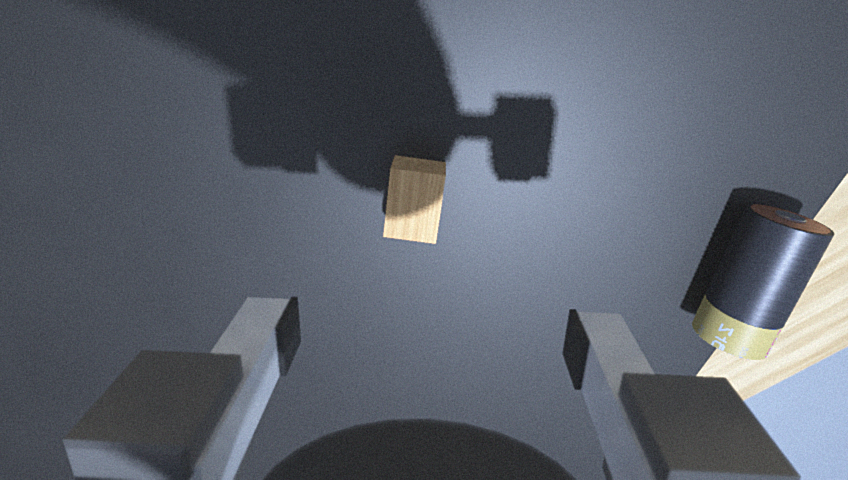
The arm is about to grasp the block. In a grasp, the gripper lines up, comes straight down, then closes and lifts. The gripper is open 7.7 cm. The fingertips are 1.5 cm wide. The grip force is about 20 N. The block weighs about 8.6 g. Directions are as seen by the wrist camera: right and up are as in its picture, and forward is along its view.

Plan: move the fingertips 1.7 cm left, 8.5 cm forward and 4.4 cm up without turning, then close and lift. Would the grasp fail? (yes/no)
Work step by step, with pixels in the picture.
Open fingertips: (305, 193) and (476, 200)
Their height above the table: 0.4 cm
Way in: clear.
The fingers overlap it by 1.7 cm from their tips.
Width at the pads: 2.2 cm
Once gripped, the pads press on it head-on.
Weight: about 8.6 g
Center of mass: (415, 198), 0.2 cm horizontally from the middle of where it's gripped
The pads can hold that.
Answer: no

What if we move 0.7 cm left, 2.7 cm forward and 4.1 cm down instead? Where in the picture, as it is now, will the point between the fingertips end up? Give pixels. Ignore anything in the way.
(411, 432)

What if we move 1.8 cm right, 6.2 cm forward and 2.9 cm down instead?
(472, 373)

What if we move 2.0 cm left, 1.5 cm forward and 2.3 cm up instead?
(367, 245)

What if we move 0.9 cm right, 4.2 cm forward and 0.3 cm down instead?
(453, 315)

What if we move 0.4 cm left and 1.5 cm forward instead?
(417, 317)

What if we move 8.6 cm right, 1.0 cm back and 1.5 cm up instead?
(750, 274)

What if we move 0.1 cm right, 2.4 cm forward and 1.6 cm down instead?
(434, 360)
